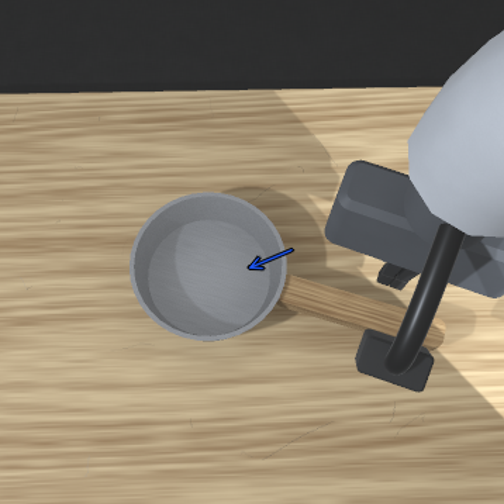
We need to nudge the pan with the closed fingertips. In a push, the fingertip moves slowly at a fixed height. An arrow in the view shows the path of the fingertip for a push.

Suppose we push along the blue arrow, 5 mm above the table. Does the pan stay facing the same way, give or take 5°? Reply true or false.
true

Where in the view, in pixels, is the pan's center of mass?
(224, 277)

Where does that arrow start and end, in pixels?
From (291, 249) to (250, 267)
